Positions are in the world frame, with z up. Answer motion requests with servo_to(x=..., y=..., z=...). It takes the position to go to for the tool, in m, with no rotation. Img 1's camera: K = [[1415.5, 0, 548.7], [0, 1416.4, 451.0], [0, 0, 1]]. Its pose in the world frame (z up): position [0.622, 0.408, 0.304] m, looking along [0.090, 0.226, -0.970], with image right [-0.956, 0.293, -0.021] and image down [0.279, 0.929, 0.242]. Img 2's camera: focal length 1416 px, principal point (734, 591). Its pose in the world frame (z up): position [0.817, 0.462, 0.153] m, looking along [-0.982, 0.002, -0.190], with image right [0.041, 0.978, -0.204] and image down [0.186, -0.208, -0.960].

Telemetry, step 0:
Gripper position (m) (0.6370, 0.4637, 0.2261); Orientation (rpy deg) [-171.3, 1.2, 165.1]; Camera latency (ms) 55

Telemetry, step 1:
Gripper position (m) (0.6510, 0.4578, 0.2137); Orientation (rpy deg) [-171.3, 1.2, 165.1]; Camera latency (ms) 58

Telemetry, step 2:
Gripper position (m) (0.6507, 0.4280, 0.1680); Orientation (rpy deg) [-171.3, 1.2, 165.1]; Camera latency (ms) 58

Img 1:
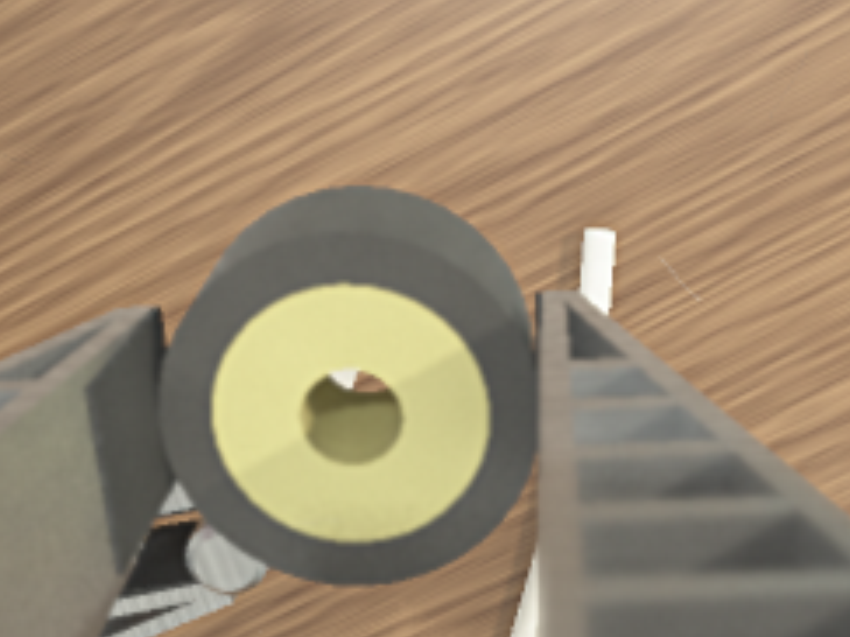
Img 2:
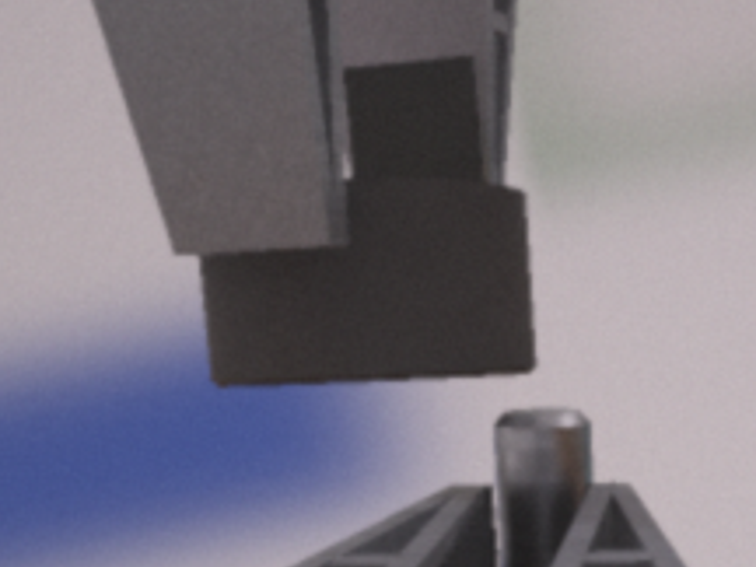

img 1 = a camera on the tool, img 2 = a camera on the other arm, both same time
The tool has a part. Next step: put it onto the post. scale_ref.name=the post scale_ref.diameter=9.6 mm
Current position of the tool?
(0.6507, 0.4280, 0.1680)
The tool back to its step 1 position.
servo_to(x=0.6510, y=0.4578, z=0.2137)
